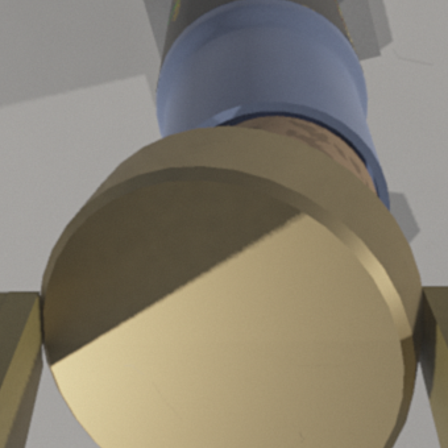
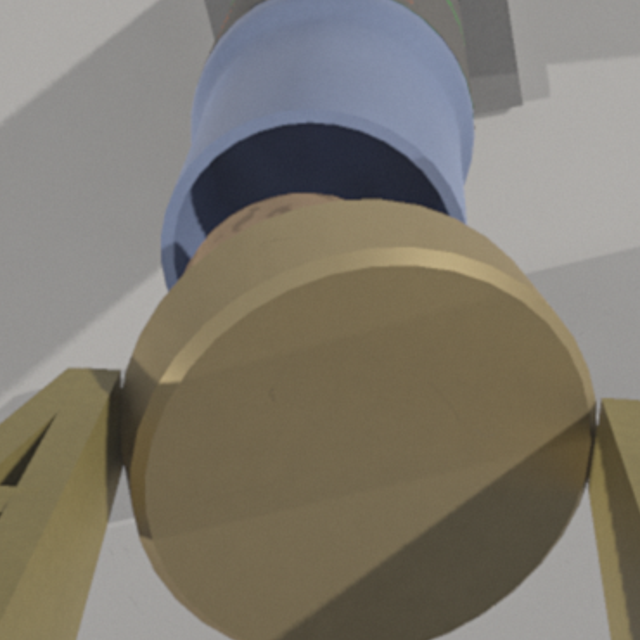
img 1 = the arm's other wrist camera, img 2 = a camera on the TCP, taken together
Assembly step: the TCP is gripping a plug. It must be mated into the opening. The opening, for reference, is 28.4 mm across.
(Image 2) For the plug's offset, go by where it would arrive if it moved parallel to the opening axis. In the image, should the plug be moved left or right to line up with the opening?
Right

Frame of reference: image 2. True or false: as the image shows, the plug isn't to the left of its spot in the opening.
False

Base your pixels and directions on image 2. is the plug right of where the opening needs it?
no

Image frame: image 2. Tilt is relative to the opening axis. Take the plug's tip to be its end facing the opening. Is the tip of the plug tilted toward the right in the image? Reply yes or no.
no

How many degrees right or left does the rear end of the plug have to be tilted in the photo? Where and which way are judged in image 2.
15° left.

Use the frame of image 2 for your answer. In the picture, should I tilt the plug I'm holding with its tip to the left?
No

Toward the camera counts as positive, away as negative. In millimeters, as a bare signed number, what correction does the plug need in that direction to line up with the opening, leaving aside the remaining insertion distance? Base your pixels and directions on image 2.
3.4

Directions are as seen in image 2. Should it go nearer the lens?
Yes

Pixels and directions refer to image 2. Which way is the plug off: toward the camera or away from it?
Away from the camera, 3.4 mm.
